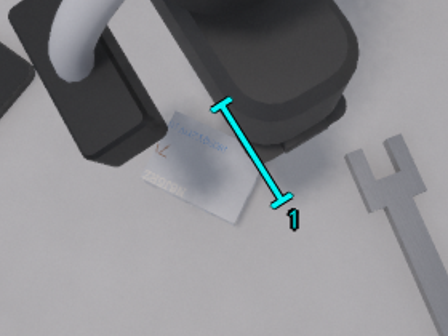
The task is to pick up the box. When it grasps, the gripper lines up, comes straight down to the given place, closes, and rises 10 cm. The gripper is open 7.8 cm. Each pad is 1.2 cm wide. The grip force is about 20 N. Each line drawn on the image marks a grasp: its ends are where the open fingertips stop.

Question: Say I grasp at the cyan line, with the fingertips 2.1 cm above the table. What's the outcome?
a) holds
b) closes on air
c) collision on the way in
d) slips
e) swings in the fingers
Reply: d
